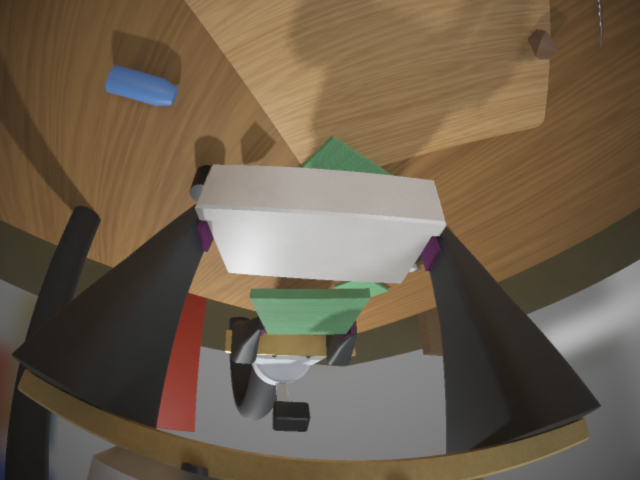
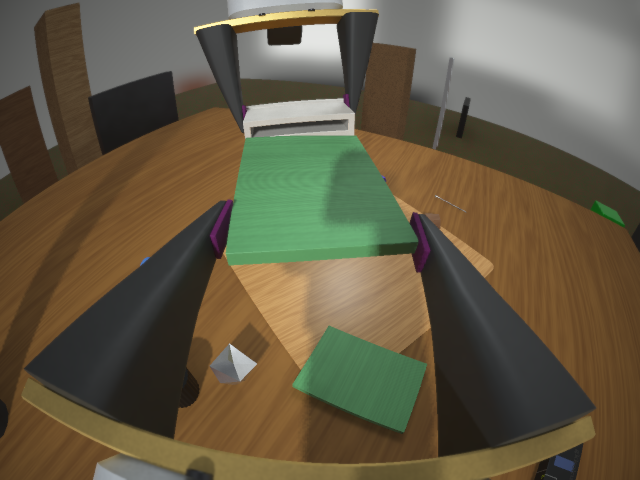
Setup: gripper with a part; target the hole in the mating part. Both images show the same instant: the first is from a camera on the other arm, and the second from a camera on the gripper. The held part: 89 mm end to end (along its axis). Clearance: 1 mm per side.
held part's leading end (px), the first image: [310, 293]
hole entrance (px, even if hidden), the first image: [316, 262]
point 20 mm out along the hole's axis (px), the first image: [314, 283]
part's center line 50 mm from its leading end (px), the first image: [308, 318]
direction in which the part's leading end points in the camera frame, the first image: [0.06, -0.50, -0.86]
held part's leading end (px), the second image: [301, 139]
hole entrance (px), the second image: [300, 128]
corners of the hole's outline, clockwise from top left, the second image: [250, 127], [348, 119], [348, 130], [251, 138]
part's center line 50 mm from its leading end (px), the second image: [312, 186]
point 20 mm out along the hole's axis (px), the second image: [302, 137]
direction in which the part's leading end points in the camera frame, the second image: [-0.14, -0.67, 0.73]
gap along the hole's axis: 29.0 mm
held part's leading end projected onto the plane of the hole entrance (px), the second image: [298, 125]
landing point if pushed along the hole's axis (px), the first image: [312, 265]

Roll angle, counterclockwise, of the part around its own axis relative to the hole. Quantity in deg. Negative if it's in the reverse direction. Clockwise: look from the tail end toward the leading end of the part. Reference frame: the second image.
-4

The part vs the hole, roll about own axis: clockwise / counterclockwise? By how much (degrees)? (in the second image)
clockwise, 4 degrees

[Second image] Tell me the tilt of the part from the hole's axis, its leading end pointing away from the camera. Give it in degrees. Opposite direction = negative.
-4

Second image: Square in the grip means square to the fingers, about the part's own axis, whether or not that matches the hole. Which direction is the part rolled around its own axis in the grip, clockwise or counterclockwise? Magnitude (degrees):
0 degrees

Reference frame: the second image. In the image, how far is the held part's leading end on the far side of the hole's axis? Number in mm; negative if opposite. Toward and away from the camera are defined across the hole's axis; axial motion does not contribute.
-2.0

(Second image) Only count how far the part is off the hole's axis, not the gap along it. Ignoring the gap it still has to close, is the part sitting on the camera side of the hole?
Yes

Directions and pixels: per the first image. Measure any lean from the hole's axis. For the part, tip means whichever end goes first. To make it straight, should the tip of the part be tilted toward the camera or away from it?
The tip should be tilted 4° away from the camera.

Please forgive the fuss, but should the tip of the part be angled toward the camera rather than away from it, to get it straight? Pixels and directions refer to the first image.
No

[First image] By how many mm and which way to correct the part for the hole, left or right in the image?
1.2 mm right
